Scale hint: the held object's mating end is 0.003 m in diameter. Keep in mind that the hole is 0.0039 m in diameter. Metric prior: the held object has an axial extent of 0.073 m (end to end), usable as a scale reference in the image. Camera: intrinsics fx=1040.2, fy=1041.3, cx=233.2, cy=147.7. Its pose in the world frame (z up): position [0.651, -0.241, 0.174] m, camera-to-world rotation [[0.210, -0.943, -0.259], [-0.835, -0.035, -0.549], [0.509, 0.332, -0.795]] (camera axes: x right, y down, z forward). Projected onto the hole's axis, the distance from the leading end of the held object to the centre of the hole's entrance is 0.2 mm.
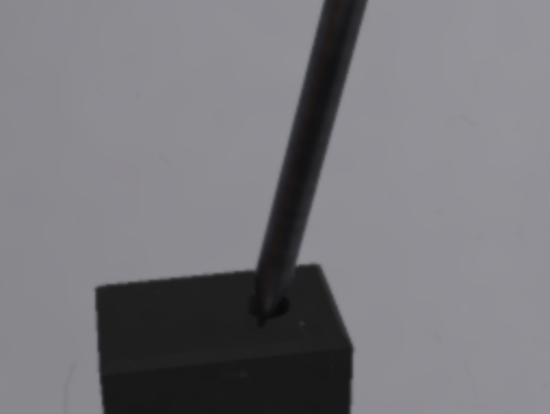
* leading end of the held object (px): (260, 326)
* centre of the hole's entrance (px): (267, 304)
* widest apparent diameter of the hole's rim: 46 px
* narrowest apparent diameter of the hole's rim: 27 px
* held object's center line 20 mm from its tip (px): (320, 97)
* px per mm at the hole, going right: 12.1
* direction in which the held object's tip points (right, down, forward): [-0.21, 0.90, 0.39]
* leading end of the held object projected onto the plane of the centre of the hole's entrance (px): (260, 327)
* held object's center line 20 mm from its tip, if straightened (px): (257, 98)

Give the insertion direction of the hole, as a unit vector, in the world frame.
[-0.95, -0.30, -0.06]

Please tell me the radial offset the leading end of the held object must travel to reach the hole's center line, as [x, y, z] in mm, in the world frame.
[0.8, -2.0, -2.3]

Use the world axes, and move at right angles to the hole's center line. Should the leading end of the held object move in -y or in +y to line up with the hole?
-y

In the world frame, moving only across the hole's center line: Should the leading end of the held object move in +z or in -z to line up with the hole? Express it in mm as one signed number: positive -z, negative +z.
2

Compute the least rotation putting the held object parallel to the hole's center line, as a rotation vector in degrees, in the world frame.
[-2, 3, 13]

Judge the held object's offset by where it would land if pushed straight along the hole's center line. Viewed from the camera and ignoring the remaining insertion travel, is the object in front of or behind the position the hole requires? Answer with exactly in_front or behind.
in_front

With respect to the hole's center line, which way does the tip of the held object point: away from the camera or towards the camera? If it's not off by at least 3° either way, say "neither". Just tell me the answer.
towards
